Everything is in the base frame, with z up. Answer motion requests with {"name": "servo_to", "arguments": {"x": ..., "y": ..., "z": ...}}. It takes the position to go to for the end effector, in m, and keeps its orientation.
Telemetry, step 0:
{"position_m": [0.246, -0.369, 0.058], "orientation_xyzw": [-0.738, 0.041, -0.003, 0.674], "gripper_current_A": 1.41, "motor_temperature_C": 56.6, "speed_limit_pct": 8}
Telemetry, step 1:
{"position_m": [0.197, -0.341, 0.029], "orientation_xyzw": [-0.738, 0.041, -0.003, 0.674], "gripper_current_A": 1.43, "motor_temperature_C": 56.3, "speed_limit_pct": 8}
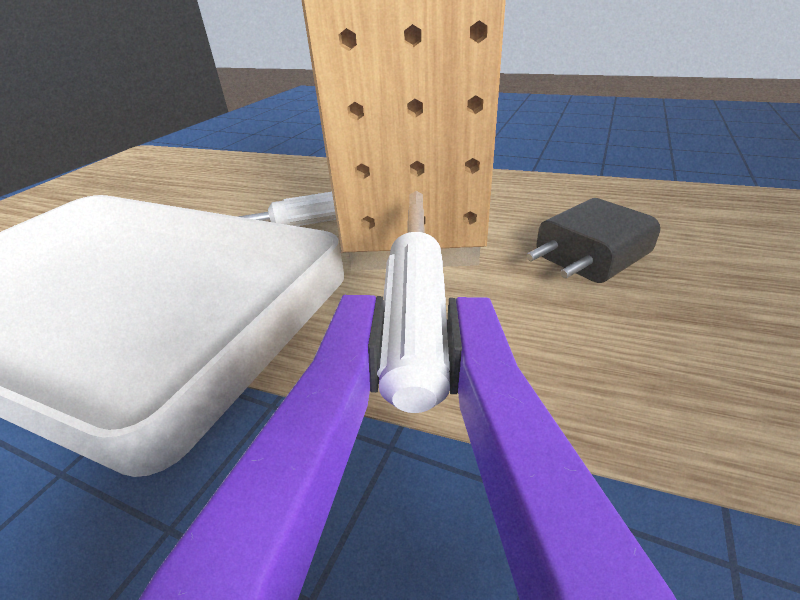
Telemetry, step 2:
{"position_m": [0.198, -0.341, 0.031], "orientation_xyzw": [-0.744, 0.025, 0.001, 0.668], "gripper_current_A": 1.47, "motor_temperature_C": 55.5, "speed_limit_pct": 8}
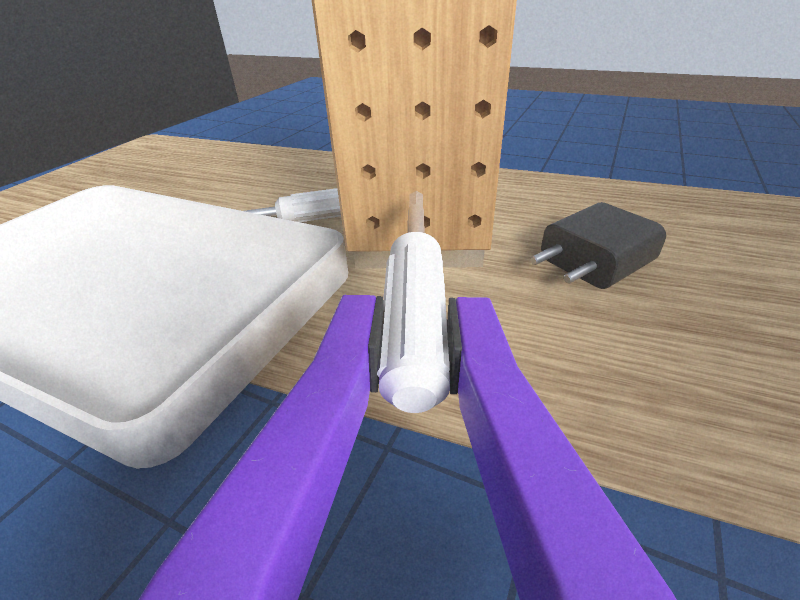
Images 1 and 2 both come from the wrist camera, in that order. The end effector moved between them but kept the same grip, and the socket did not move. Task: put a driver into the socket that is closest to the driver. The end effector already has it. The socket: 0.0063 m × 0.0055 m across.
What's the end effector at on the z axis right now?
0.031
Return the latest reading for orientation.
[-0.744, 0.025, 0.001, 0.668]
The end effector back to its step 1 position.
{"name": "servo_to", "arguments": {"x": 0.197, "y": -0.341, "z": 0.029}}
